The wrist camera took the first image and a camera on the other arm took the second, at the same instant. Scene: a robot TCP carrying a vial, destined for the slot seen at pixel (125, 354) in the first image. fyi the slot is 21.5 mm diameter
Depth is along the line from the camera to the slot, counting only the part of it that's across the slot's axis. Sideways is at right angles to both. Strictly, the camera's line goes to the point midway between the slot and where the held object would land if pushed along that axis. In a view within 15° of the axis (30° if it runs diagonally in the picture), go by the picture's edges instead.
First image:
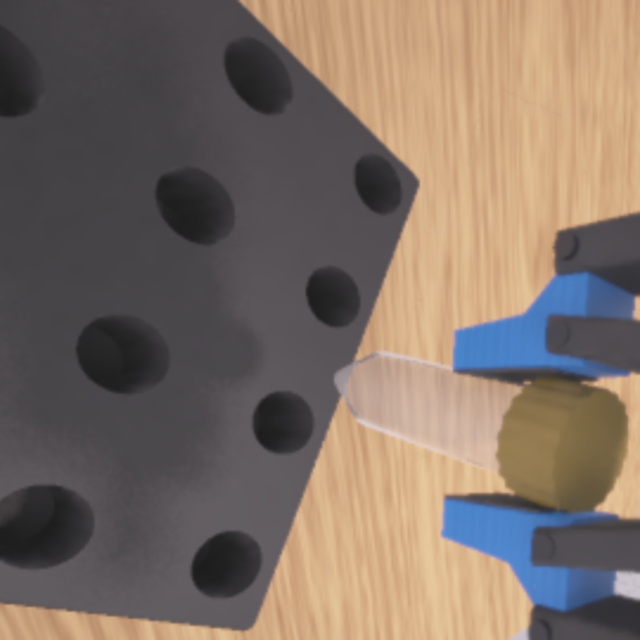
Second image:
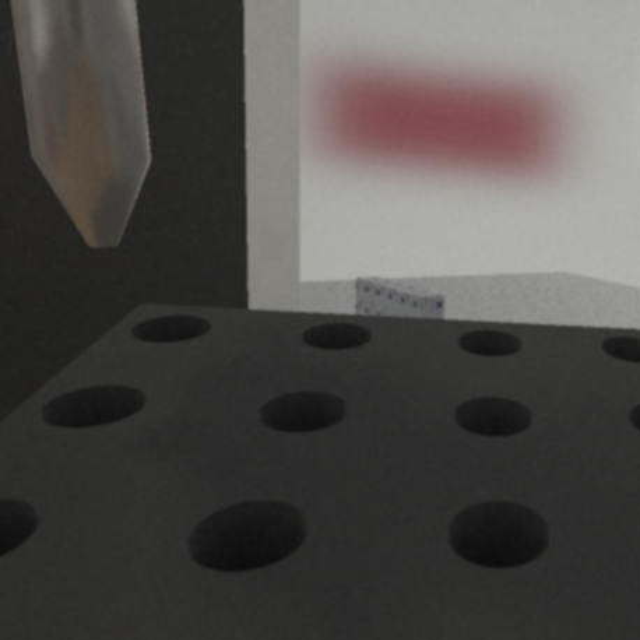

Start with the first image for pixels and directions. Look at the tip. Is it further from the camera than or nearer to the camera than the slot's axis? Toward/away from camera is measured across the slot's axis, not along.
further
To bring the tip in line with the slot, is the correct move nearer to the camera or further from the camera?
nearer
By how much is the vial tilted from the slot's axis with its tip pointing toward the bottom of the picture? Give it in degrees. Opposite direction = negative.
-10
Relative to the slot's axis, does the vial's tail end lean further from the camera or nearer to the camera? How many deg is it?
3° nearer
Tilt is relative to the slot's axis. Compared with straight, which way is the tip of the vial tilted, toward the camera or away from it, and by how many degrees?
Away from the camera, 3°
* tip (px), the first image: (342, 378)
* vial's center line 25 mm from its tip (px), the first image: (397, 395)
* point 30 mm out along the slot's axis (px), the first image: (170, 350)
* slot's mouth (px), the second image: (304, 410)
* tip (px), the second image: (103, 245)
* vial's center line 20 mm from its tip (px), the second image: (92, 147)
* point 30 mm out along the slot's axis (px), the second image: (299, 301)
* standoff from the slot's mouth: 44.2 mm
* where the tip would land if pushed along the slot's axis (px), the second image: (131, 427)
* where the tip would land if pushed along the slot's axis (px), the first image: (262, 380)
